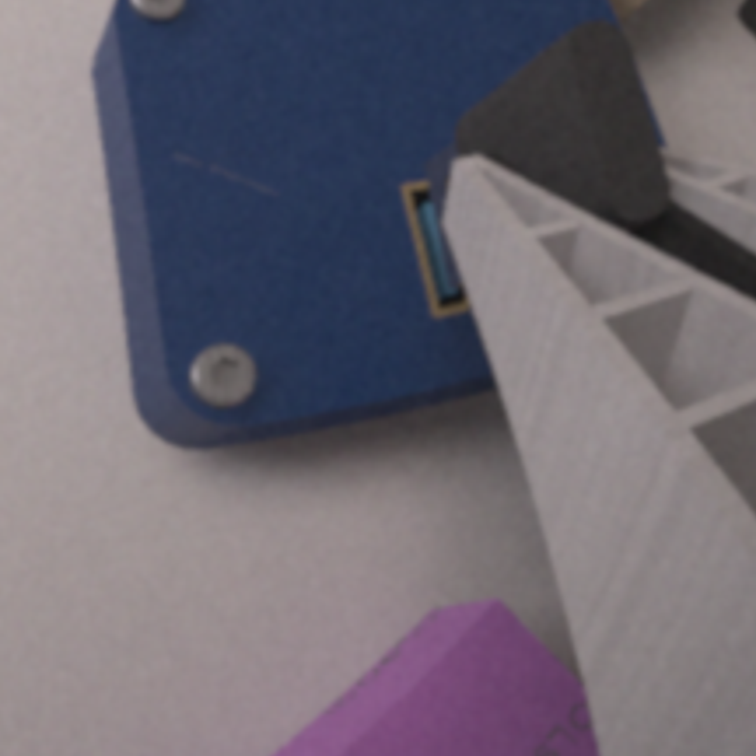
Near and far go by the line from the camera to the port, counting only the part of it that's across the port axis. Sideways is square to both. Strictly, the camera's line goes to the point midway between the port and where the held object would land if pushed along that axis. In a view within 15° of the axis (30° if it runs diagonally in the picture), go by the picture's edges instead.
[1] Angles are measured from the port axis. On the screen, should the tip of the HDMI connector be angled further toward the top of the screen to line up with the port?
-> No
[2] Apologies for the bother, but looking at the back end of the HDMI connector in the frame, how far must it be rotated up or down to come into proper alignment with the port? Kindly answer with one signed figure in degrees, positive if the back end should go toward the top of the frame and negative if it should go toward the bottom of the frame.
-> +6.3°
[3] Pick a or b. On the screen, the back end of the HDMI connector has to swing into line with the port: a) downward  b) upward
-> b
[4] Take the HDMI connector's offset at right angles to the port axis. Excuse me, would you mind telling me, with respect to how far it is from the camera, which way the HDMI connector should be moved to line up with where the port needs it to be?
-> Farther from the camera
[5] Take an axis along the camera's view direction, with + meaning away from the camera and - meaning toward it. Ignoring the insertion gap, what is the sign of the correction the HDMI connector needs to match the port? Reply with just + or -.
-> +
